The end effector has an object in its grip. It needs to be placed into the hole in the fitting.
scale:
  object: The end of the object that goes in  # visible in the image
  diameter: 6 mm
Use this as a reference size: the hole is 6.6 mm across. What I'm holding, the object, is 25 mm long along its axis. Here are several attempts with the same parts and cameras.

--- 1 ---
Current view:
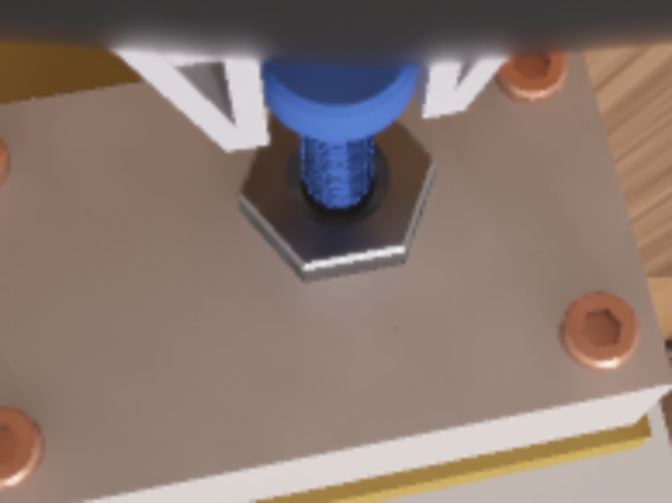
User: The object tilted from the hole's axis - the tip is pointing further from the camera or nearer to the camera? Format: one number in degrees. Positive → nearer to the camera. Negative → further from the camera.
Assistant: 0
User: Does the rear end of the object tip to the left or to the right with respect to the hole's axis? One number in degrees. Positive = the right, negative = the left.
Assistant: 0

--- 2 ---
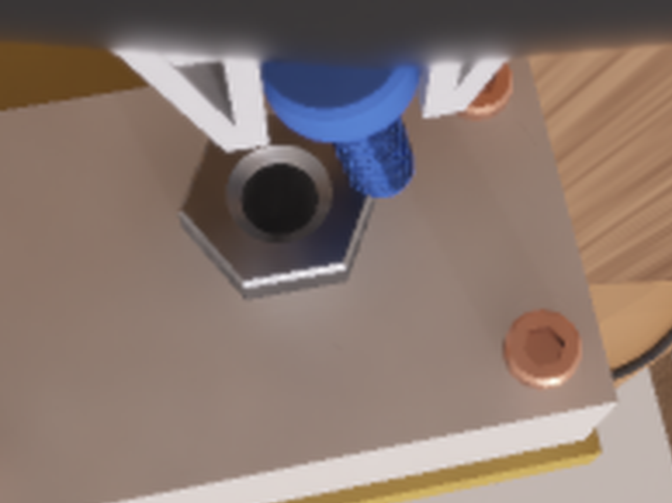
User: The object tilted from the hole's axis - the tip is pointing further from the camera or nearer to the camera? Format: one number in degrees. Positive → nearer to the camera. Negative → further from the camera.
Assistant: -2
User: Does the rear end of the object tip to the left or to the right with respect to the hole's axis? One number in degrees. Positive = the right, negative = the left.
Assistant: -10

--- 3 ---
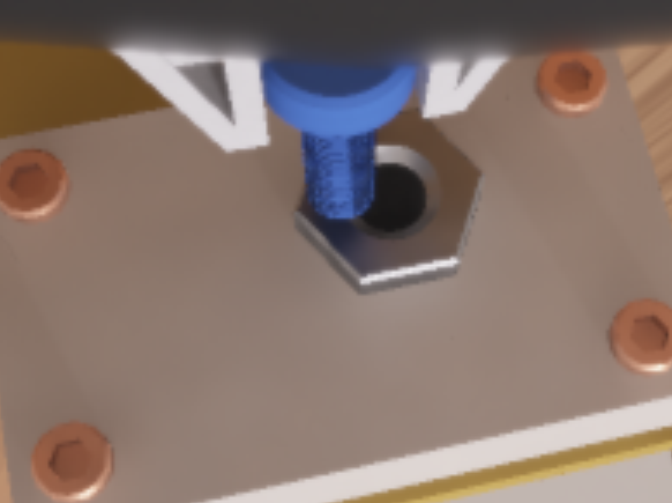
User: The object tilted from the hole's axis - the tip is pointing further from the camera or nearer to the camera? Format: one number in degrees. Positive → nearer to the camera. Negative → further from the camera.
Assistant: 4
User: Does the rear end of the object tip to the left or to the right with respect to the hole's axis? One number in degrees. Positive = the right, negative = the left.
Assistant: -1

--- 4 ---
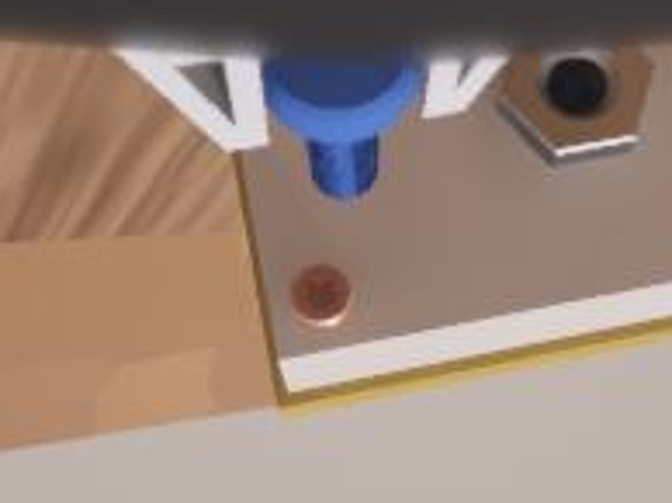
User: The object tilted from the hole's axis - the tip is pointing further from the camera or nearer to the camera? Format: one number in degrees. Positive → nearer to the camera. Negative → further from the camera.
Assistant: 0
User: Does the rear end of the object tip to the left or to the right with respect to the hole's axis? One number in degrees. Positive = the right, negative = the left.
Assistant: 0

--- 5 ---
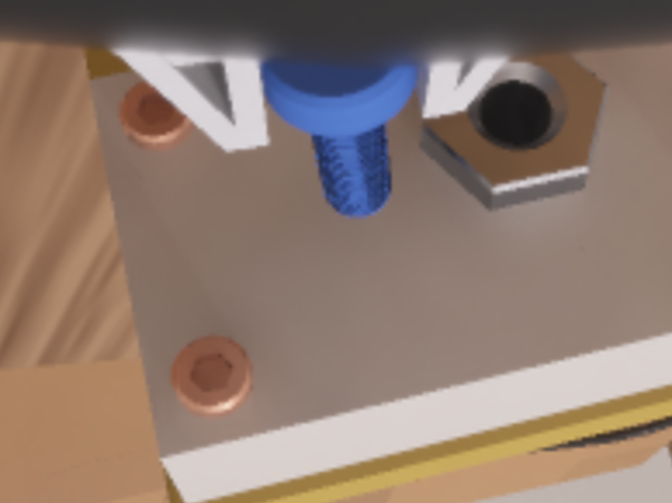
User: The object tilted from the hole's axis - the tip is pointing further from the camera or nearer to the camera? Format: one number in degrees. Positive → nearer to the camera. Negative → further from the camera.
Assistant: -1
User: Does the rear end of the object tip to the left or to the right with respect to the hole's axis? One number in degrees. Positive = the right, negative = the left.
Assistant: -3

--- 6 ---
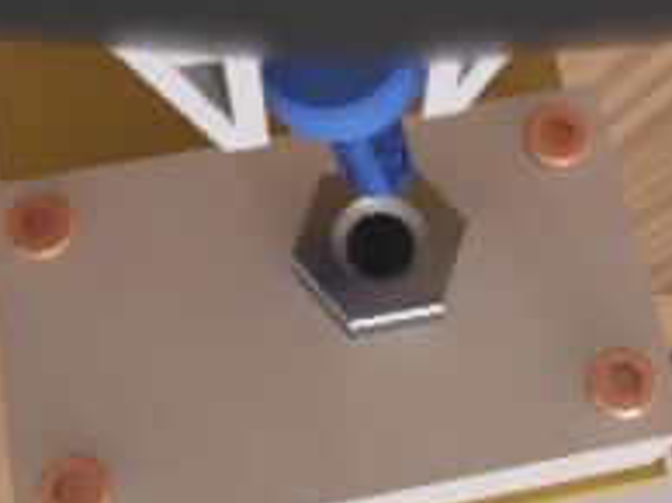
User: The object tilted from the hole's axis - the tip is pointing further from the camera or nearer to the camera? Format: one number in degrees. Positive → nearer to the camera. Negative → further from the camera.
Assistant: -3
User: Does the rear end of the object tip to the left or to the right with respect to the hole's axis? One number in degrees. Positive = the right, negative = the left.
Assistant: -9

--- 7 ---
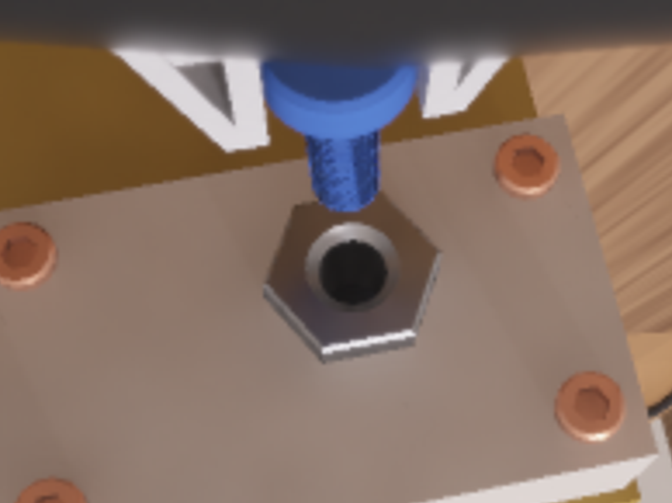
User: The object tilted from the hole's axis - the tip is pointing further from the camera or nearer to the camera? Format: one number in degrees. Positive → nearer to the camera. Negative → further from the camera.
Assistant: 0
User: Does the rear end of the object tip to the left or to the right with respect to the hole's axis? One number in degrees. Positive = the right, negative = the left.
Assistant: -2

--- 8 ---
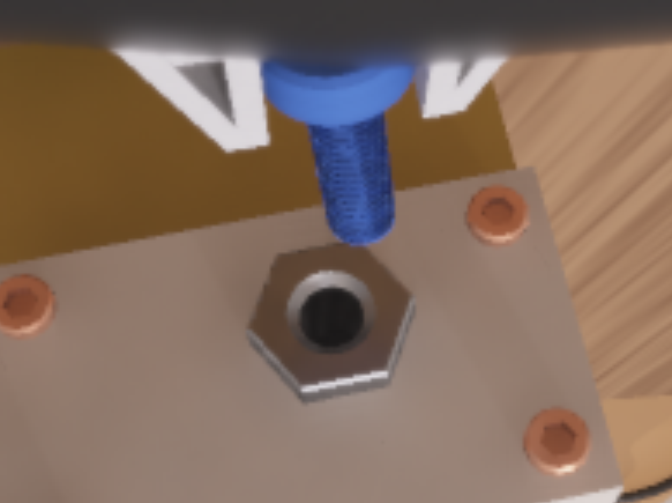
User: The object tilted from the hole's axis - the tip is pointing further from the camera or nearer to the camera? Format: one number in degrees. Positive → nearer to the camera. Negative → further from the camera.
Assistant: 8
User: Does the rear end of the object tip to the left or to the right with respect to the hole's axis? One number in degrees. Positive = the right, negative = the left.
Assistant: -3
